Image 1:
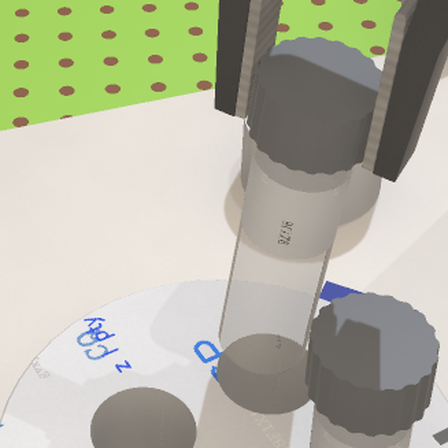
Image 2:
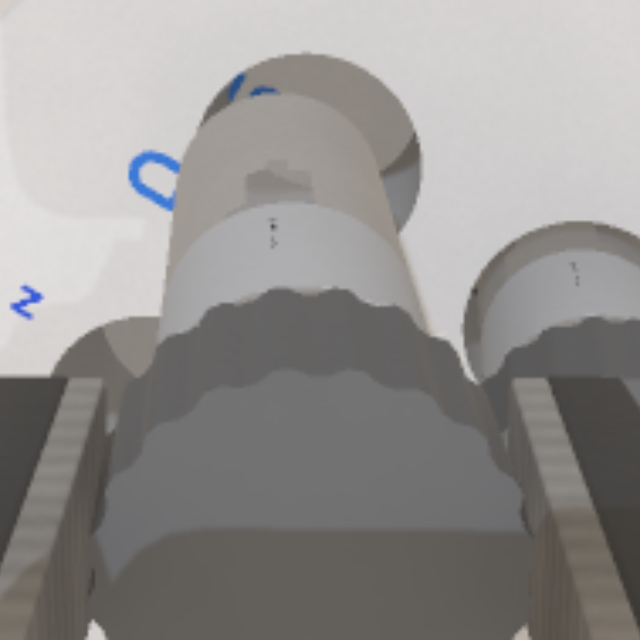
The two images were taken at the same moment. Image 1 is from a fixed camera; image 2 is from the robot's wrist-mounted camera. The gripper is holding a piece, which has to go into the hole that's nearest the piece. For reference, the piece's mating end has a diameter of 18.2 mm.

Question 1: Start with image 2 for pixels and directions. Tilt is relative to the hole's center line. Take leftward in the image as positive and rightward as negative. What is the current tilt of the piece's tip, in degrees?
6°
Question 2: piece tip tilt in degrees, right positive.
-6
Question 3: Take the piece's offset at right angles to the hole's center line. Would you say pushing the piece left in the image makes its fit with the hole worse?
Yes
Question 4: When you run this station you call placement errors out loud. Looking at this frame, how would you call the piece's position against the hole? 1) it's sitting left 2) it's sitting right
1
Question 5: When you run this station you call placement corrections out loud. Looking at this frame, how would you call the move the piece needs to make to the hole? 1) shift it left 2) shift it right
2
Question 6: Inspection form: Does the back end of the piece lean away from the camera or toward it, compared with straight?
The back end leans 2° toward the camera.
